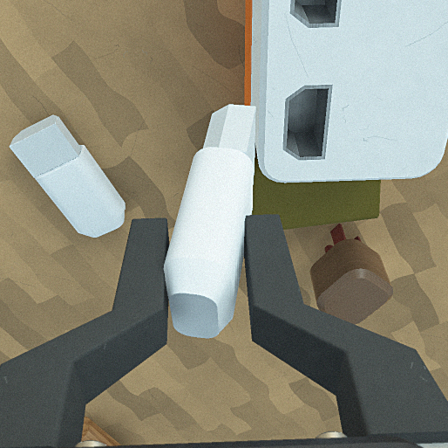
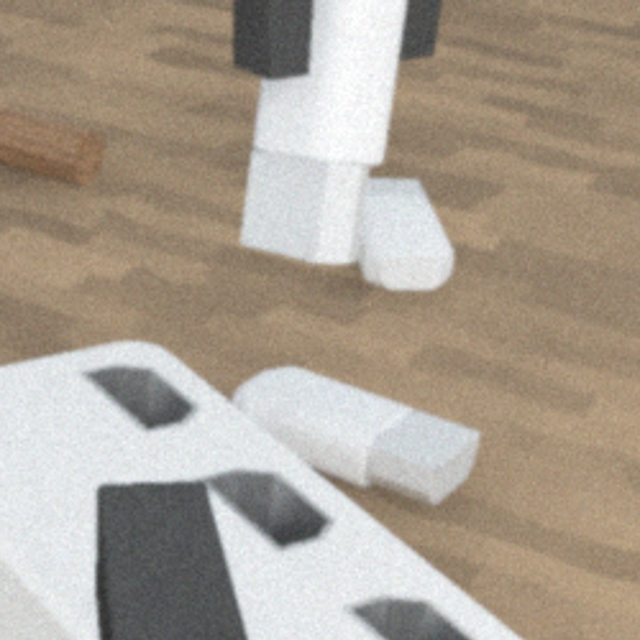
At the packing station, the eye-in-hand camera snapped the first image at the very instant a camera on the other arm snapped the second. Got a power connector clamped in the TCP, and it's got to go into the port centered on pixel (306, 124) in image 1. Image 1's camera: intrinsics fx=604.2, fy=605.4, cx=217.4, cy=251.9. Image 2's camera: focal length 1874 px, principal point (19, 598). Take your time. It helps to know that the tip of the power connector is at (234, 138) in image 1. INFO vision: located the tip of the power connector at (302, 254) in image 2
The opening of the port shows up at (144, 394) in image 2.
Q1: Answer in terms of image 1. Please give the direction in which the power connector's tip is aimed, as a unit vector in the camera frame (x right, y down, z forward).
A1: [0.17, -0.78, 0.60]
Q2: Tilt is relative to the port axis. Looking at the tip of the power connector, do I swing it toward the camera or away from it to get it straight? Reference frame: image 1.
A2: Away
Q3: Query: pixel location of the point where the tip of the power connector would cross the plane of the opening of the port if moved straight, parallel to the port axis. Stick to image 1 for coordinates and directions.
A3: (229, 94)
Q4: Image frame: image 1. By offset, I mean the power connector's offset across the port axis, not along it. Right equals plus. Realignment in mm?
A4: 21.0 mm
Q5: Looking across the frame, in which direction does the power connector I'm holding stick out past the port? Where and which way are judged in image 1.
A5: To the left.
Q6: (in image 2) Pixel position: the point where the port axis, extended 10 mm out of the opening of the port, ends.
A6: (147, 346)
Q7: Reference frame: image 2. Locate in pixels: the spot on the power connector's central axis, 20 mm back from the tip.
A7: (318, 138)
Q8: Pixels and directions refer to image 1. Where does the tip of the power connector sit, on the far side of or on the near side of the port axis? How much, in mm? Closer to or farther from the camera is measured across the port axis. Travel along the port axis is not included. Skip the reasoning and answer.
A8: 16.0 mm to the near side
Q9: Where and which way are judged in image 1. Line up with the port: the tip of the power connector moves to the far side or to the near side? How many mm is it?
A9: 16.0 mm to the far side
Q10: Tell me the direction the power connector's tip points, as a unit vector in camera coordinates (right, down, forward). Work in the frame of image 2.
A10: [-0.10, 0.95, 0.29]
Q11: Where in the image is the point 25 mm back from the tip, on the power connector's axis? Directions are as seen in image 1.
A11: (218, 207)
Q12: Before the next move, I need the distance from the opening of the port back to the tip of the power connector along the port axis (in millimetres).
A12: 28.0
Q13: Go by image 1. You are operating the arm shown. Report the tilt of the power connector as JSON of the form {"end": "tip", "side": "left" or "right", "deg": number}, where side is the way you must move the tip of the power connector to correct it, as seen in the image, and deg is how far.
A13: {"end": "tip", "side": "left", "deg": 14}
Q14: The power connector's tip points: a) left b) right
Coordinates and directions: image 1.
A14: b
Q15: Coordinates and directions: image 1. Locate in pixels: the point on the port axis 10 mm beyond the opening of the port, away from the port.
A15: (311, 139)
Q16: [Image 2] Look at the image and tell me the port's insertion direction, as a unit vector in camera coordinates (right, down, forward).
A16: [-0.02, 0.83, 0.56]
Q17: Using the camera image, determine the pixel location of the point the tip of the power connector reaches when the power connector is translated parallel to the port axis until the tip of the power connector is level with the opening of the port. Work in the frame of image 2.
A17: (286, 394)
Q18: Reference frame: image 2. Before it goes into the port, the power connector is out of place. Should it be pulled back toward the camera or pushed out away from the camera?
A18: Pulled back
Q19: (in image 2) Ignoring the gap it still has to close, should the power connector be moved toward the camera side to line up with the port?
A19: Yes
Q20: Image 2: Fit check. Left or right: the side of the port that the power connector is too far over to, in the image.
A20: Right
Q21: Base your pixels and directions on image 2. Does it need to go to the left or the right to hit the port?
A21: left
